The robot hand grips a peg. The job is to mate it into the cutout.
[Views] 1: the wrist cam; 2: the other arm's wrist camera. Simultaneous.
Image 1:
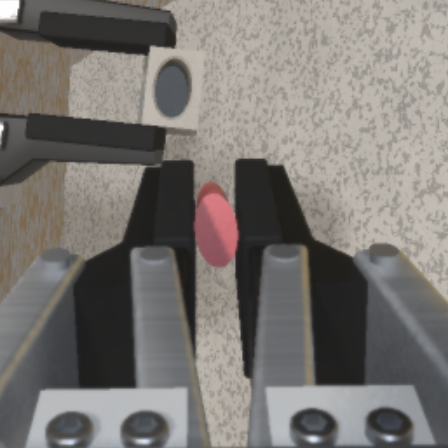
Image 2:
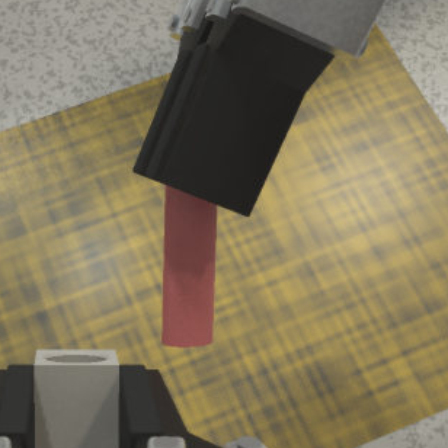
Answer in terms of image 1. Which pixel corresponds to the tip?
(212, 209)
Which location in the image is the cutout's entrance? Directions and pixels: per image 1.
(173, 87)
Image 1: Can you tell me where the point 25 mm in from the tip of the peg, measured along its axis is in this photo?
(214, 218)
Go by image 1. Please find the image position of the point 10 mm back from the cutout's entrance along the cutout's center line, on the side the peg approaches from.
(174, 85)
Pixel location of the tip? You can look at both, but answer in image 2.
(187, 342)
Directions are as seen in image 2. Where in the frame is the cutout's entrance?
(76, 357)
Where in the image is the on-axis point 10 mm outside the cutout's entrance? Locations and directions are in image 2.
(76, 316)
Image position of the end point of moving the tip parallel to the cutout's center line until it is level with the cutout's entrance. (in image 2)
(187, 343)
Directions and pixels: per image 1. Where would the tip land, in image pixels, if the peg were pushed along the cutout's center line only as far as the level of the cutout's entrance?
(212, 209)
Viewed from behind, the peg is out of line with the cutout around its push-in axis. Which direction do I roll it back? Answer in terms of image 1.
Clockwise
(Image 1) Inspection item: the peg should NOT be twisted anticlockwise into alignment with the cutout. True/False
True
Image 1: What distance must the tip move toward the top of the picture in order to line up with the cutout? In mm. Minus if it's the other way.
30
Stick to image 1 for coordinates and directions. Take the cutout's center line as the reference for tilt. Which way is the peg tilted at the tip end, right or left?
Right
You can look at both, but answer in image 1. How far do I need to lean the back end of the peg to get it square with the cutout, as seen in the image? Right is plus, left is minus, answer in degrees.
4°
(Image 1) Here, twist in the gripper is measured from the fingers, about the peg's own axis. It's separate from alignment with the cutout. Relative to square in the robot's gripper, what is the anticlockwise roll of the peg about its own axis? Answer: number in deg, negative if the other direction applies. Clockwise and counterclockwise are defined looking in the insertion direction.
5
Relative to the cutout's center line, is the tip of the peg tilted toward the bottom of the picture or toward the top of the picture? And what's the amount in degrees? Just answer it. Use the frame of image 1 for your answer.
down, 1°
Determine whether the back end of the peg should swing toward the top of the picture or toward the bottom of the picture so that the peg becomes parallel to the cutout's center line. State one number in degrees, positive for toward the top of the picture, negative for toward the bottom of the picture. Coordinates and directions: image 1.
-1
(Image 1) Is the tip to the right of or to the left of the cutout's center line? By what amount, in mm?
right, 10 mm
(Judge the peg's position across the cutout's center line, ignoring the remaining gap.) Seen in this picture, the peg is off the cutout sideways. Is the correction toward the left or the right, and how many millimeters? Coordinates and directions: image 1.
Toward the left, 10 mm
